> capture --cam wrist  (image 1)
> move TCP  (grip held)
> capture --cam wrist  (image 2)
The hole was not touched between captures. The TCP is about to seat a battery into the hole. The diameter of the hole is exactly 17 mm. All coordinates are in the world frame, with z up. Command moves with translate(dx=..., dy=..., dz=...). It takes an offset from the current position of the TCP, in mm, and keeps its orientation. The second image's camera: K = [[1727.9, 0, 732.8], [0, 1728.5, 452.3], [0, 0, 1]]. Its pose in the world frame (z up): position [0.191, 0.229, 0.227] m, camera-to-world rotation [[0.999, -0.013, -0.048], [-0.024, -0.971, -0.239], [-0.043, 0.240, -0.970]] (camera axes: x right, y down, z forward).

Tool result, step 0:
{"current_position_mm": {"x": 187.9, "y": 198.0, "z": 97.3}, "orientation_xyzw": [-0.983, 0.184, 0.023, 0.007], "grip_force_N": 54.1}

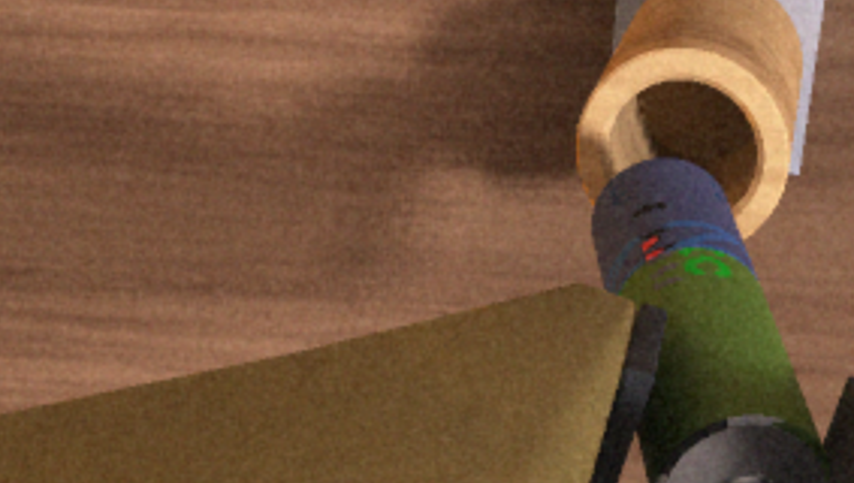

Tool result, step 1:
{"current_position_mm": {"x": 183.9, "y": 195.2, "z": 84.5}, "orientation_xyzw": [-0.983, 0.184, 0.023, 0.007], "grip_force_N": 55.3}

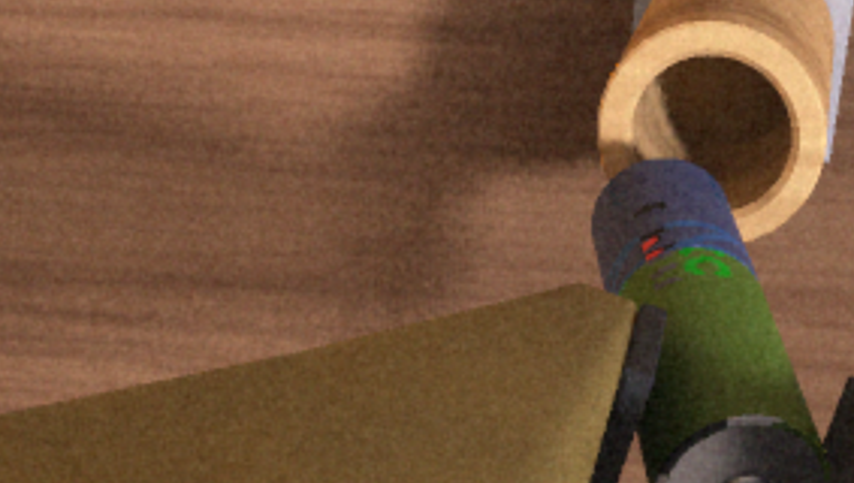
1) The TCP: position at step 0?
{"x": 187.9, "y": 198.0, "z": 97.3}
